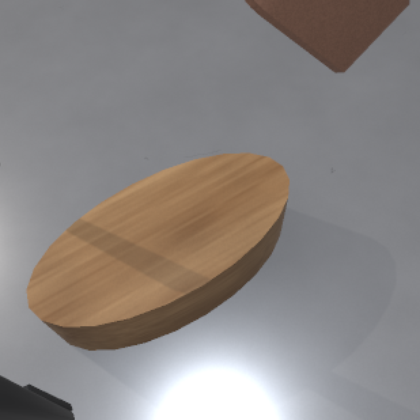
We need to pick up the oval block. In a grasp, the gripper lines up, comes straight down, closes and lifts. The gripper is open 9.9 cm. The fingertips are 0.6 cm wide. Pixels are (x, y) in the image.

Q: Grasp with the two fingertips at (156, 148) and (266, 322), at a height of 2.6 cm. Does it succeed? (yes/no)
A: yes
